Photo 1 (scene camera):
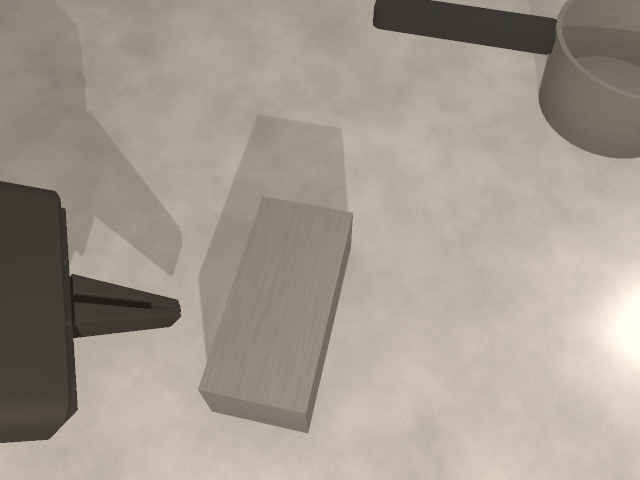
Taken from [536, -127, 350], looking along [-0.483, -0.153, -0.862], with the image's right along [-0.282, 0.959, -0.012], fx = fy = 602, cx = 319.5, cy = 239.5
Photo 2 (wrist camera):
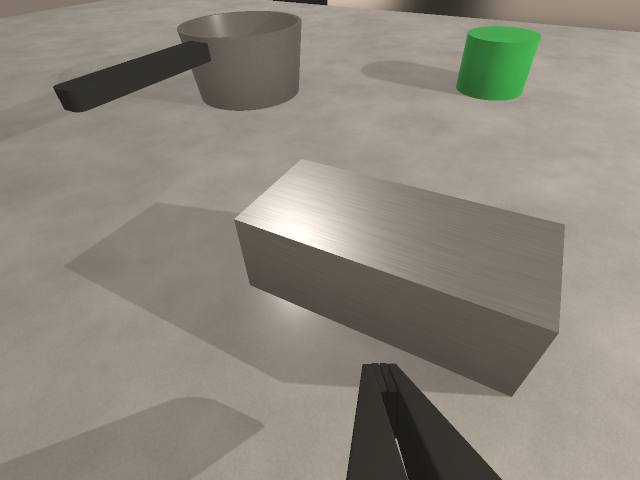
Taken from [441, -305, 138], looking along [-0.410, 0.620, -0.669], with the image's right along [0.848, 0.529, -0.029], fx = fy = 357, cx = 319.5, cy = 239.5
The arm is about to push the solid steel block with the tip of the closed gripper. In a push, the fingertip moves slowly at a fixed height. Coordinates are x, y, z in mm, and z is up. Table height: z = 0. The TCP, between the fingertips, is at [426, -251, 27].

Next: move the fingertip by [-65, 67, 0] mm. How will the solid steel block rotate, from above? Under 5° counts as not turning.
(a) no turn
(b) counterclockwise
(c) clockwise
c

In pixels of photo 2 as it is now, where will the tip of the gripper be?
[317, 211]

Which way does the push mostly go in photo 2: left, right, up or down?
up

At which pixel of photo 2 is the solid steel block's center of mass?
[389, 258]
